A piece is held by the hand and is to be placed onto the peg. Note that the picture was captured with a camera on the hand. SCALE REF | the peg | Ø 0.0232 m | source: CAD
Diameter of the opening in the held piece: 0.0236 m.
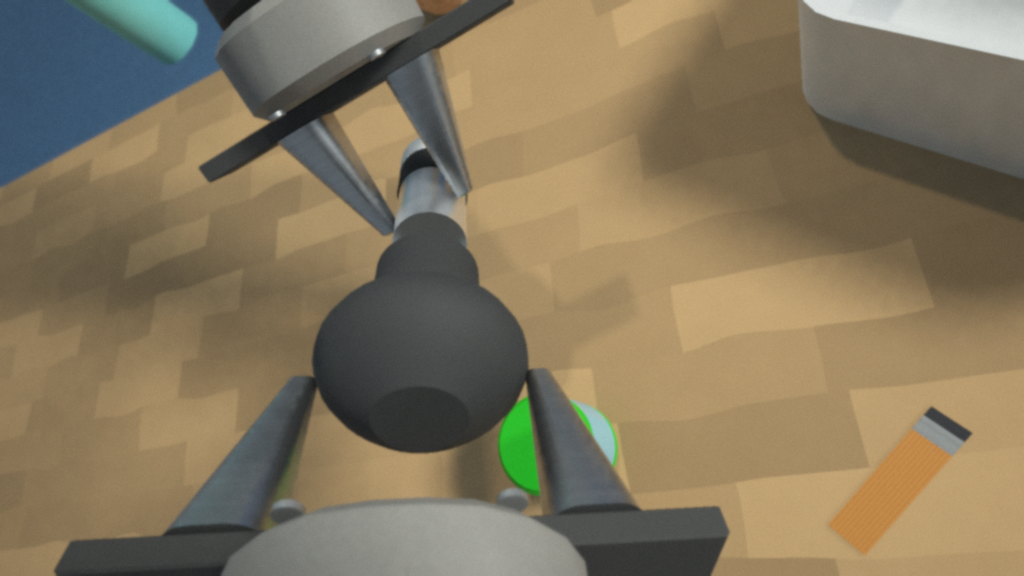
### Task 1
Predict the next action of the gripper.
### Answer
It's lined up and straight, so guide it straight on.
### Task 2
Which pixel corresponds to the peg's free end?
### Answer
(429, 244)
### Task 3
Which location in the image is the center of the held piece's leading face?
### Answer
(427, 275)
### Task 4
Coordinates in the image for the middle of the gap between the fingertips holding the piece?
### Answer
(422, 379)
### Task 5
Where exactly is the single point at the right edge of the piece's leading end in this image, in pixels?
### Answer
(478, 278)
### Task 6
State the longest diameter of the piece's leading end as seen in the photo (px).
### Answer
102 px
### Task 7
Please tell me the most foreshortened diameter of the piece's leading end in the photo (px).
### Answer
81 px
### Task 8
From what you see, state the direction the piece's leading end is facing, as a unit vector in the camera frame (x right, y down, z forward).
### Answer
[-0.08, -0.61, 0.79]
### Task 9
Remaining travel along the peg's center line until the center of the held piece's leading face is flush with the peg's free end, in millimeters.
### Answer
16.8 mm
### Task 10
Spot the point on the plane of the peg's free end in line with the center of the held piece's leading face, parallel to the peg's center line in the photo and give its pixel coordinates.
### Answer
(429, 243)
